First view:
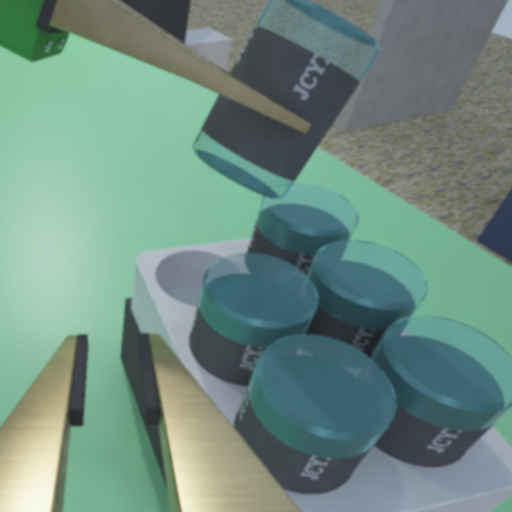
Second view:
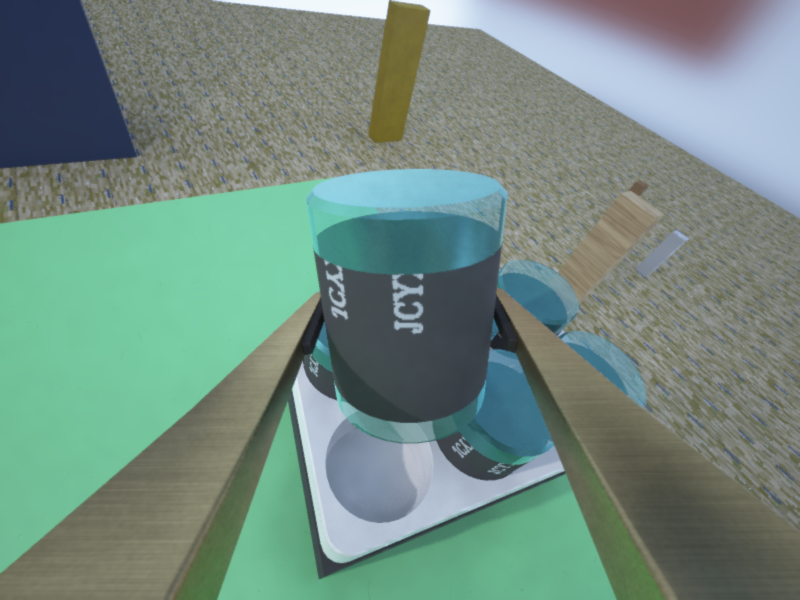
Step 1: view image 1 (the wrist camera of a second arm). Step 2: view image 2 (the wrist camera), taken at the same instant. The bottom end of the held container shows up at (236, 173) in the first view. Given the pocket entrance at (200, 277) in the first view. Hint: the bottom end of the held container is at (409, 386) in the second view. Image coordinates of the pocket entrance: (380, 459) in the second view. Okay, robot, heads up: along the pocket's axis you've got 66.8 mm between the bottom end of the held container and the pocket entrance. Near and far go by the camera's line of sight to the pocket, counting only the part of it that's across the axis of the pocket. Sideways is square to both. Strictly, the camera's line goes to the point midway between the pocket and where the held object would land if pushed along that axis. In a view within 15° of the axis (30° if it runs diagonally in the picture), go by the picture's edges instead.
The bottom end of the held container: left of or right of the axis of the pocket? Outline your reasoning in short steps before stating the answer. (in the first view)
Leading end at (236, 173), pocket at (200, 277)
Gap along the axis ≈ 66.8 mm
Pushed straight in, it lands at (211, 277)
Its miss has a component of 11.0 px right
Scale that way ≈ 1.69 px/mm
Offset = 11.0 / 1.69 = 6.5 mm
So: right

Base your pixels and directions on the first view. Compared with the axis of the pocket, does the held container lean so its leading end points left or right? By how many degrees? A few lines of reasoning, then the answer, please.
Leading end at (236, 173)
50 mm back along its center line: (296, 72)
If it were straight, that would be at (262, 66)
The difference has a component of 36.3 px right
At about 2.3 px/mm, that's 36.3 / 2.3 = 15.8 mm
Its top leans asin(15.8 / 50) = 18° that way, so its leading end points left
So: 18° left

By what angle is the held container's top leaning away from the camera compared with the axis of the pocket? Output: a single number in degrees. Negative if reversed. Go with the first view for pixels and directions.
+17

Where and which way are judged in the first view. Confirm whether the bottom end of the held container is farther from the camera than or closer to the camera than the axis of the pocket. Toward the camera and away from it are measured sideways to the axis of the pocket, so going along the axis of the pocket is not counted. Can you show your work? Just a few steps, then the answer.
The first view: leading end at (236, 173), pocket at (200, 277)
The second view: leading end at (409, 386), pocket at (380, 459)
Let g be the gap along the axis, d the offset away from the first view's camera, and s the offset to the right in the first view
s ≈ 6.6 mm
In the first view it looks 54.2 mm out along the axis: 0.79 g + 0.61 d - 0.01 s = 54.2
In the second view it looks -4.5 mm across the axis (right is positive): -0.93 d - 0.36 s = -4.5
Solving: g = 66.9 mm, d = 2.3 mm
So: farther
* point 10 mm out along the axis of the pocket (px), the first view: (203, 263)
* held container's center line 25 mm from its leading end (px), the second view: (408, 330)
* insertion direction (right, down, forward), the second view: [-0.21, 0.63, 0.75]
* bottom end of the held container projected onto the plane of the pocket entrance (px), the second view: (379, 444)

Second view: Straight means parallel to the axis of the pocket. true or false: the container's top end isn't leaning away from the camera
false

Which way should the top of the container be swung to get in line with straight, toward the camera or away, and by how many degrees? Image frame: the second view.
Toward the camera, 13°
